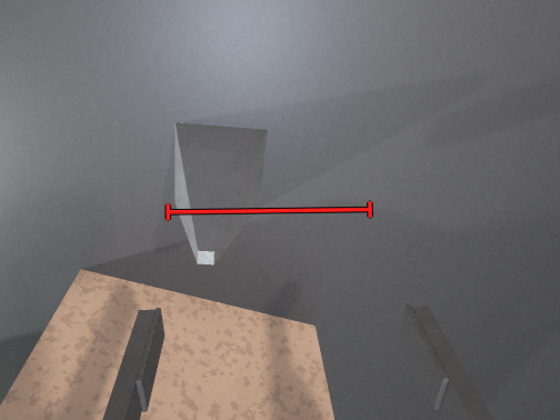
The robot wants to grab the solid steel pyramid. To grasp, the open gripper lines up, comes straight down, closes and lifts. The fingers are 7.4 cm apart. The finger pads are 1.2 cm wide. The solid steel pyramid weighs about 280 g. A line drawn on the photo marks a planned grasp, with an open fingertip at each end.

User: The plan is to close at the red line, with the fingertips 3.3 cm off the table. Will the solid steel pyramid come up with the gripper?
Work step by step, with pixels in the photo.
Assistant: Open fingertips: (168, 212) and (370, 209)
Way in: clear.
The fingers overlap it by 2.9 cm from their tips.
Width at the pads: 2.0 cm
Once gripped, the pads press on it about 15° from head-on.
Weight: about 280 g
Center of mass: (216, 186), 0.2 cm horizontally from the middle of where it's gripped
The pads can hold that.
Answer: Yes.
